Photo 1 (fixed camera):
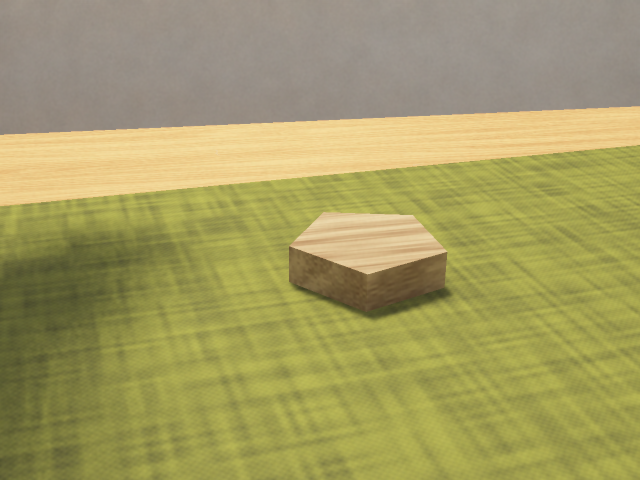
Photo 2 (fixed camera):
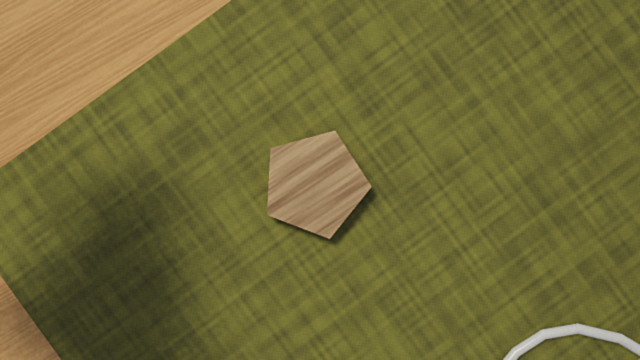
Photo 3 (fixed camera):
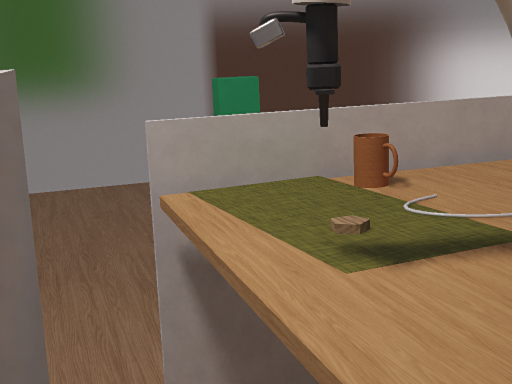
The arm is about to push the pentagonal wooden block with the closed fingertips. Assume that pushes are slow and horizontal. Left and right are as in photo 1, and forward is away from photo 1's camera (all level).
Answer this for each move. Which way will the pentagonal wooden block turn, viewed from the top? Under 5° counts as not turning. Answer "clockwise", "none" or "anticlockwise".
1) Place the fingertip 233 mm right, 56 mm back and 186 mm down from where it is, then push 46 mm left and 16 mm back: none
